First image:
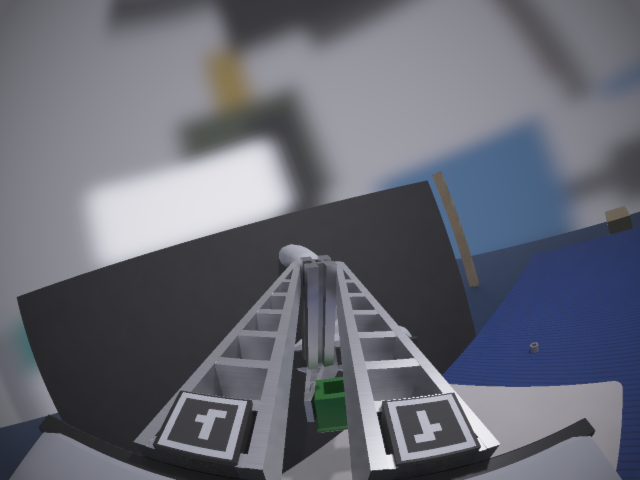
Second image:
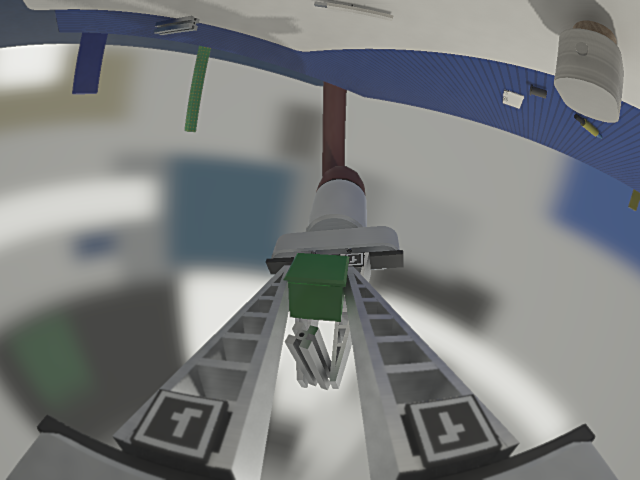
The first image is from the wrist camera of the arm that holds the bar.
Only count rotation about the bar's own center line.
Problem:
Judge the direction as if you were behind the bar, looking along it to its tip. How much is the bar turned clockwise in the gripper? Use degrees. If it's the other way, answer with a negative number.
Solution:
-17
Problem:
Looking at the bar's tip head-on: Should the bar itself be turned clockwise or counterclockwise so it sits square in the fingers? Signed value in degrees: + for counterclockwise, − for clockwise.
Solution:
17
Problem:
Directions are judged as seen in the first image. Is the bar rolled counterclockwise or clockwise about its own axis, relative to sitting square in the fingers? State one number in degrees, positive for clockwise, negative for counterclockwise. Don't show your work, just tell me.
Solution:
-17
